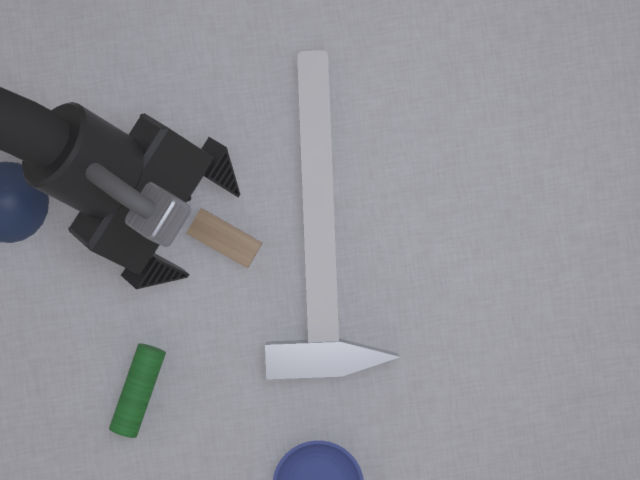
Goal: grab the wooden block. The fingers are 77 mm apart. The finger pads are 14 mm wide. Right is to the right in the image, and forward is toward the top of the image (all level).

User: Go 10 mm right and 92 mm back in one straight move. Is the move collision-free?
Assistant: No.
